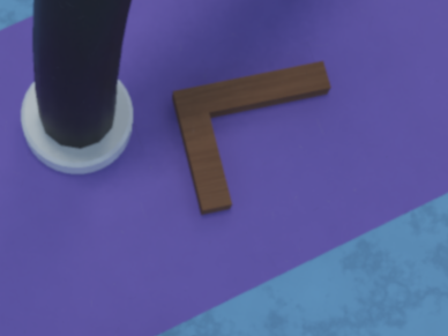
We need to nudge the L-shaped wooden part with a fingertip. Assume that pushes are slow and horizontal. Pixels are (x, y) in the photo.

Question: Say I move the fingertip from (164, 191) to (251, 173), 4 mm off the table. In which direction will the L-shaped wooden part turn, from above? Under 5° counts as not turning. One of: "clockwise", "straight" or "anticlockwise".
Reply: anticlockwise

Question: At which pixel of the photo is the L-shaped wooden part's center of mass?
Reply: (233, 119)

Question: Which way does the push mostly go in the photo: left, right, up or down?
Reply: right
